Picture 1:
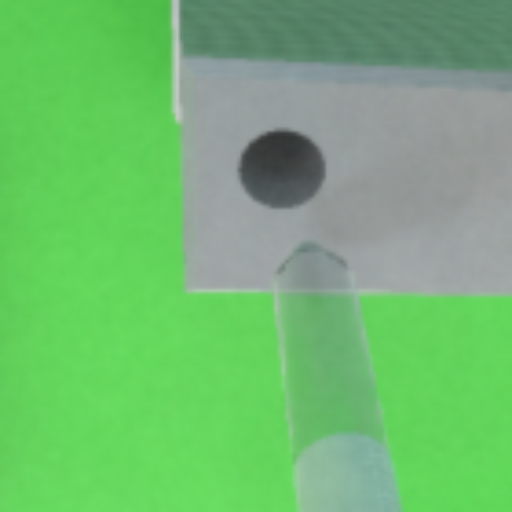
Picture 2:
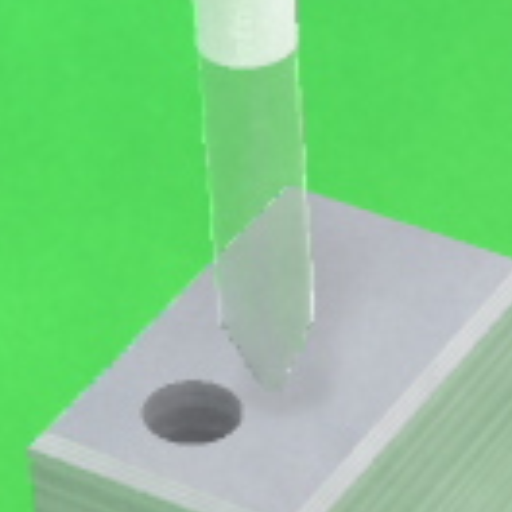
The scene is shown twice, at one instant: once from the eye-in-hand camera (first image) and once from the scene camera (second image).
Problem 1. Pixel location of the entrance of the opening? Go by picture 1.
(282, 170)

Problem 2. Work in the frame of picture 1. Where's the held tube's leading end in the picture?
(307, 247)

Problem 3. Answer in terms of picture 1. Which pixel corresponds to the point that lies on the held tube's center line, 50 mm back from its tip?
(342, 462)

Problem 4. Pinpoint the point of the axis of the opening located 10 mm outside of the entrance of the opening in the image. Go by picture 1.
(287, 205)

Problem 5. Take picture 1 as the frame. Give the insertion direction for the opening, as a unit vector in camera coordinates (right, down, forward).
[-0.15, -0.70, 0.70]

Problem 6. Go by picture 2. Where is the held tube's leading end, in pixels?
(271, 384)

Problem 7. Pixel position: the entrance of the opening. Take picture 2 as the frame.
(192, 412)

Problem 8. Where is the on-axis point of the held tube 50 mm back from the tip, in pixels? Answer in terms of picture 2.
(247, 53)

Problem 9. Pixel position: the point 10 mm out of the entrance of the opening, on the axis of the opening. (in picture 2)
(188, 349)

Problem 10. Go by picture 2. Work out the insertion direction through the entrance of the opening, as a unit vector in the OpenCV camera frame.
[0.11, 0.88, 0.46]

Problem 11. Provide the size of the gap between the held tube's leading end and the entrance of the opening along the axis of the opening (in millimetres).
5.7 mm

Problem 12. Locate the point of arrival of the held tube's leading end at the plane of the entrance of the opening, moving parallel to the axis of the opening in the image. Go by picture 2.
(273, 419)

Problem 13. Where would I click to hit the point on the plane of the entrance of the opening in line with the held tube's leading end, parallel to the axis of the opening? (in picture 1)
(304, 227)

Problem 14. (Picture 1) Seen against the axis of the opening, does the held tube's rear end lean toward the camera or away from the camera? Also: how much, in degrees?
toward, 1.4°

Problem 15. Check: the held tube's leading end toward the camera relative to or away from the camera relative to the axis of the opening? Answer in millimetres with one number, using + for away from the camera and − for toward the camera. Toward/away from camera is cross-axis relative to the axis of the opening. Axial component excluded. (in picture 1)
10.1

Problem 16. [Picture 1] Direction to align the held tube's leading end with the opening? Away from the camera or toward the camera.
toward

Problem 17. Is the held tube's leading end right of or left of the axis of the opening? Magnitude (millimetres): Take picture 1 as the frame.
right, 2.1 mm

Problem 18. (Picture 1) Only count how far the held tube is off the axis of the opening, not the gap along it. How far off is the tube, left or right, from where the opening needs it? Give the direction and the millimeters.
2.1 mm right
